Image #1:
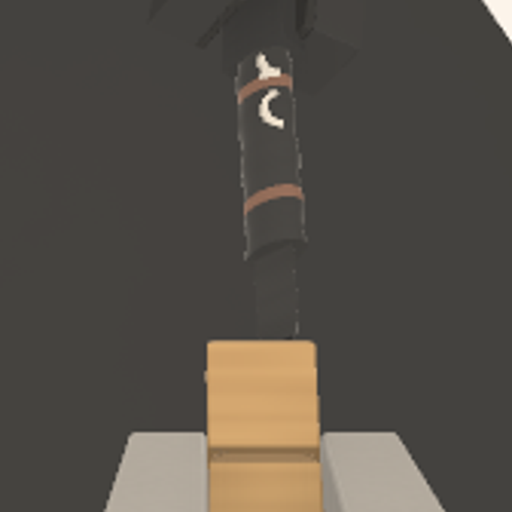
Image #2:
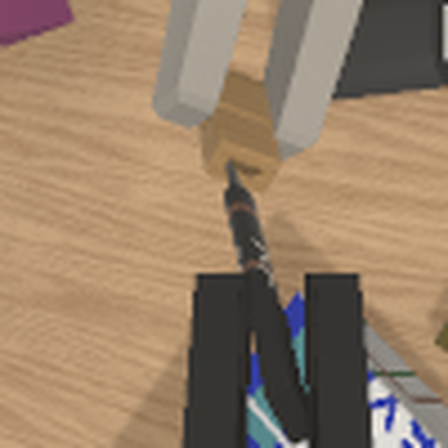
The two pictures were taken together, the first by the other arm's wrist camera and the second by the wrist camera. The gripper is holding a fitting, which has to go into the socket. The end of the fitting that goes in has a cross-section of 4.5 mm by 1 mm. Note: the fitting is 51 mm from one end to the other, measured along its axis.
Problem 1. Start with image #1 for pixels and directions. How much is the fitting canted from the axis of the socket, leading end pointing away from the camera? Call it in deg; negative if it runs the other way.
2
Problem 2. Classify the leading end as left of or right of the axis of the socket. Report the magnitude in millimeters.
Right, 2.0 mm
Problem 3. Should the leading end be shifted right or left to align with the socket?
Left
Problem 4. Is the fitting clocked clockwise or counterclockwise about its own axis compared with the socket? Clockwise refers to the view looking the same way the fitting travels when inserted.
Clockwise
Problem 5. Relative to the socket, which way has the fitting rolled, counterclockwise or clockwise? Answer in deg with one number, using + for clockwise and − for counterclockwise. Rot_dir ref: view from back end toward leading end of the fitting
41
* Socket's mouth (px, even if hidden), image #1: (260, 356)
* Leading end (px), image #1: (282, 342)
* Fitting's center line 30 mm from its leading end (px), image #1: (263, 63)
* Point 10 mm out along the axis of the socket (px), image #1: (257, 255)
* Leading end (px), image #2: (231, 169)
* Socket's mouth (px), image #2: (243, 169)
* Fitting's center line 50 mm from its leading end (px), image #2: (289, 408)
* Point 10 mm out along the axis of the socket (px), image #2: (250, 210)
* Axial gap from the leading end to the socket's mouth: 1.3 mm
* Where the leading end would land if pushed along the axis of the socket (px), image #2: (230, 164)
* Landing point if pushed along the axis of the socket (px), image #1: (282, 355)
